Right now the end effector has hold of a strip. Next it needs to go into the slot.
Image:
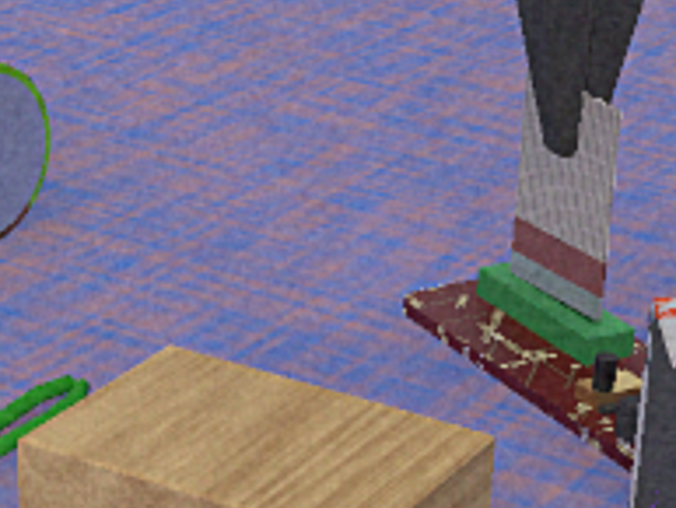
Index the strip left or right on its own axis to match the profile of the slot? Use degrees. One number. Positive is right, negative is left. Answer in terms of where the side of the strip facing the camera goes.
-3

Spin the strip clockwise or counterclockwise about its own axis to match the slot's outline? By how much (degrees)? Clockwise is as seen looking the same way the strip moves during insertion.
3° clockwise
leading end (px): [554, 295]
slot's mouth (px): [555, 296]
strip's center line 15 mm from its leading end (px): [562, 209]
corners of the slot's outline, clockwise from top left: [510, 271], [517, 269], [601, 322], [594, 323]
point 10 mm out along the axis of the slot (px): [560, 238]
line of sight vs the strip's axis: 67°
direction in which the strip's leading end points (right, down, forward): [-0.04, 0.87, 0.49]

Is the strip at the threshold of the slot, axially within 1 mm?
yes
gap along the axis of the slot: 0.2 mm
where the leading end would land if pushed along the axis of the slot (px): [554, 296]
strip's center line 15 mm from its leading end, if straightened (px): [562, 209]
